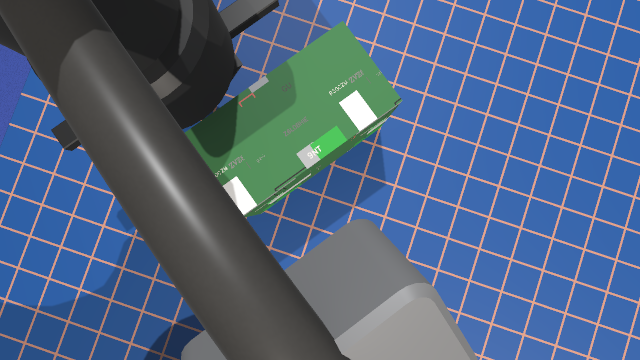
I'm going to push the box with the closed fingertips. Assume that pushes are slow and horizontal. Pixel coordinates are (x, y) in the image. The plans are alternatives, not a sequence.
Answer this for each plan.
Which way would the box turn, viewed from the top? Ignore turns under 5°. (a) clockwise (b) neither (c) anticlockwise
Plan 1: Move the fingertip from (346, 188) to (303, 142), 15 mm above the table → b
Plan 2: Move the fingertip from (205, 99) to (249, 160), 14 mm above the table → c
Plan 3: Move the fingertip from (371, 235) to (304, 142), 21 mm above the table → b
